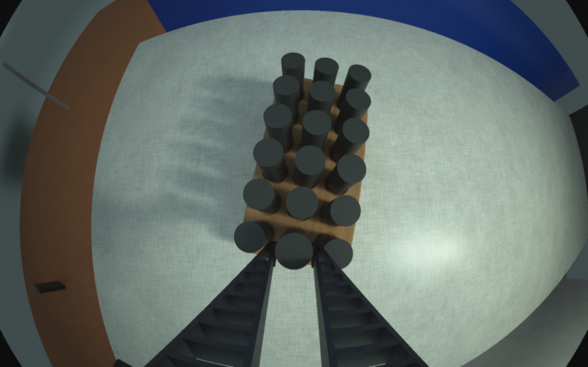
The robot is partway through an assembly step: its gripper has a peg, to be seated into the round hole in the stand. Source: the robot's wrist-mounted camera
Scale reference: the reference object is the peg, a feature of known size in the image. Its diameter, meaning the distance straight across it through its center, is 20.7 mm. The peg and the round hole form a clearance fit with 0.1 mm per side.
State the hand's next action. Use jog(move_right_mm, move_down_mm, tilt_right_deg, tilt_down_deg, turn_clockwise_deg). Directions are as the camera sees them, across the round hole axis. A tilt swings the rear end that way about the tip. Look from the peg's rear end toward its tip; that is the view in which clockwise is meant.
jog(0.0, -0.1, 0, 0, 0)
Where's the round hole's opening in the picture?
(293, 239)
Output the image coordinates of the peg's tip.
(293, 240)
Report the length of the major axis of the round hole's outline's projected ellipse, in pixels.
24
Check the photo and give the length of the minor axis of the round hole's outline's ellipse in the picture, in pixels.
23
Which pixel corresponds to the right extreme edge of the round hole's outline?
(305, 239)
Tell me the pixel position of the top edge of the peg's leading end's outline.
(293, 228)
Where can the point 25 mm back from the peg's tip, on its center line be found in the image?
(293, 243)
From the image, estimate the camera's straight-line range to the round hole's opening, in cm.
18.3 cm
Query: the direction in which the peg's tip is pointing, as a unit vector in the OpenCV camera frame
[0.00, 0.18, 0.98]
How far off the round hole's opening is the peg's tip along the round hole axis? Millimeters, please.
Hard to tell when looking along the axis: probably 0 to 6 mm. A side view would settle it.
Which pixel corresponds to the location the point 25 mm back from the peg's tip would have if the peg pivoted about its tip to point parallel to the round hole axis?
(293, 243)
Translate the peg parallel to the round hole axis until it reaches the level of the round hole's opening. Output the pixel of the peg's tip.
(293, 239)
